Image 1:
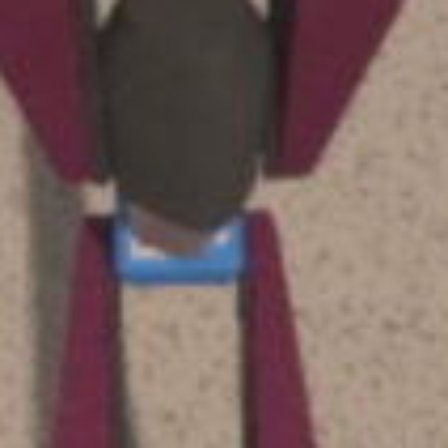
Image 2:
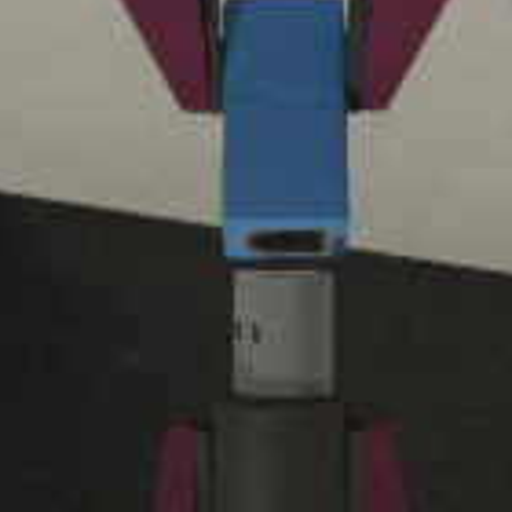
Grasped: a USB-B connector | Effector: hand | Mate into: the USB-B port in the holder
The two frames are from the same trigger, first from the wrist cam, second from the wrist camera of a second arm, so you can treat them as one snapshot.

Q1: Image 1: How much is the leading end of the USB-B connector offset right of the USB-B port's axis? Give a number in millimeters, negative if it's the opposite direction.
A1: 0.6
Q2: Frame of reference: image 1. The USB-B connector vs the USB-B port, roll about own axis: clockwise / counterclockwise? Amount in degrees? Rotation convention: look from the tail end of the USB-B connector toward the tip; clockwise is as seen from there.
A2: 29 deg clockwise
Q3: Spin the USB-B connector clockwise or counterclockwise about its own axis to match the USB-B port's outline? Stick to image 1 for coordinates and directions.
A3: counterclockwise
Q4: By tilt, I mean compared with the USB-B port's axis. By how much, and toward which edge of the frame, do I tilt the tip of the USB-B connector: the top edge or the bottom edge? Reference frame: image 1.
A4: 16° toward the top edge
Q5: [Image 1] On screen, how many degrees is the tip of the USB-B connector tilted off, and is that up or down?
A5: 16°, down
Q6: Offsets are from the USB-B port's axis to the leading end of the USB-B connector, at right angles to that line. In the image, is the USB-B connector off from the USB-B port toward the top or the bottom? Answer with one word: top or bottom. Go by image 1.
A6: bottom
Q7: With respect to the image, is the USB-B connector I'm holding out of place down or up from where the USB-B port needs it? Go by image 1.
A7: down
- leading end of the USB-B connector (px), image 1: (184, 221)
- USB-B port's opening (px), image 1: (177, 204)
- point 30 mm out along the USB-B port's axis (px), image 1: (177, 167)
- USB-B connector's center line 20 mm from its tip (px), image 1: (184, 135)
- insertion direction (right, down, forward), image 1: [0.01, 0.14, 0.99]
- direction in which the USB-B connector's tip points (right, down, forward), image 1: [0.01, 0.42, 0.91]
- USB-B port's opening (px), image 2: (285, 241)
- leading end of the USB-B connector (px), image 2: (279, 271)
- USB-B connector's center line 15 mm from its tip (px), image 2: (280, 426)
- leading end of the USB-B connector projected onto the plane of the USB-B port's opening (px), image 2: (279, 236)
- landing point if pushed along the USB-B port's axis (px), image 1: (184, 224)
